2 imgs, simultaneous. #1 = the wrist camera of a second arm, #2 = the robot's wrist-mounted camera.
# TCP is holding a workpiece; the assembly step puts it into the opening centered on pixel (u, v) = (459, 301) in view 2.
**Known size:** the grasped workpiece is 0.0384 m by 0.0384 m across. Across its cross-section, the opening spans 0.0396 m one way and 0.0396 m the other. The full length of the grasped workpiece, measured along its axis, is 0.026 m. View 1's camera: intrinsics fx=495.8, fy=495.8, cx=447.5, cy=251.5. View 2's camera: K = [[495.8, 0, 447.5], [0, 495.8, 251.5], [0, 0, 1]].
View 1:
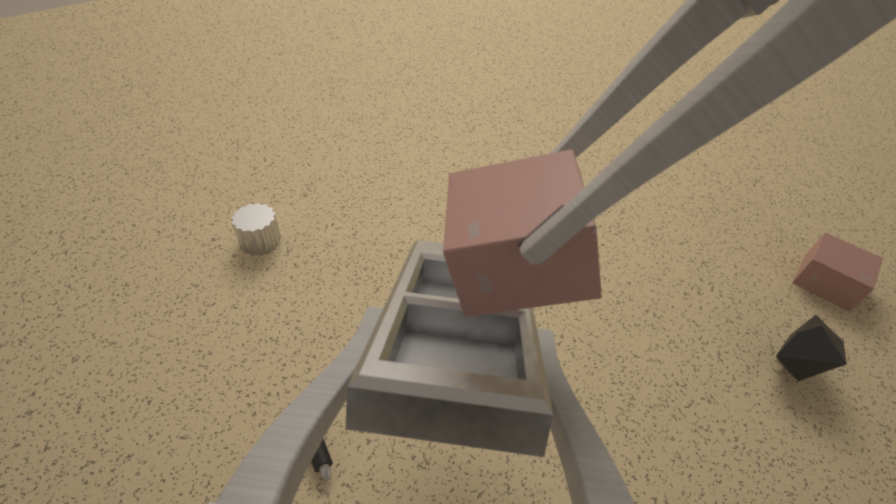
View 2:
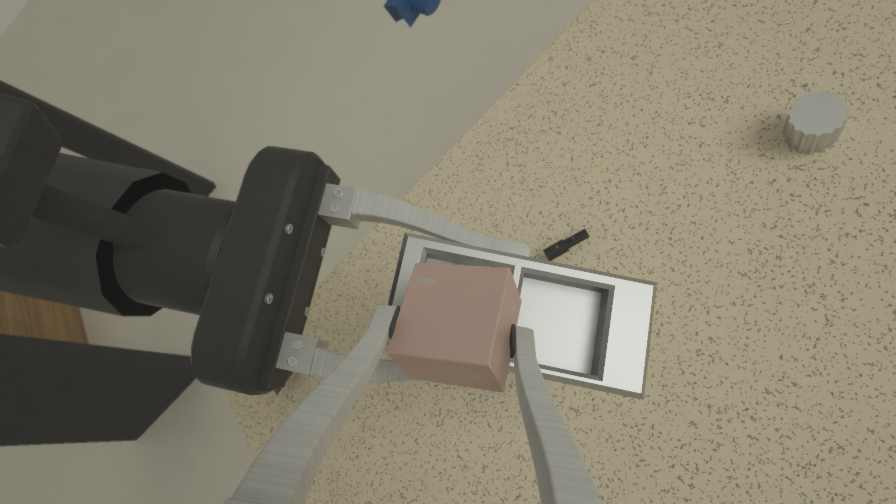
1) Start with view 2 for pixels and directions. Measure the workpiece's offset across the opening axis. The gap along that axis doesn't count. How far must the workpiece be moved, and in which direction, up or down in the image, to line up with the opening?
18 mm up
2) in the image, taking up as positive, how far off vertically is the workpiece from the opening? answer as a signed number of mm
-18 mm
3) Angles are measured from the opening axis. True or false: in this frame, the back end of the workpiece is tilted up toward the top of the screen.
True
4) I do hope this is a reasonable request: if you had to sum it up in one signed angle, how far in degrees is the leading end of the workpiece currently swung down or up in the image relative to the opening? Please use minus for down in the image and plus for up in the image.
-22°
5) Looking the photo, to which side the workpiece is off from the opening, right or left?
Right
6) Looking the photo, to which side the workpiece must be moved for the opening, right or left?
Left
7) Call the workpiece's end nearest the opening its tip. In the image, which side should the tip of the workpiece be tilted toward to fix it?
Left
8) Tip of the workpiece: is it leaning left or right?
Right.
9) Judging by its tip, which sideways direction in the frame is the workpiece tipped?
Right
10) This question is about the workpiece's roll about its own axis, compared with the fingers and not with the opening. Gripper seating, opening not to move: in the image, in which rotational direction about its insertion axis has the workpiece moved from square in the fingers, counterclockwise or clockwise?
Clockwise
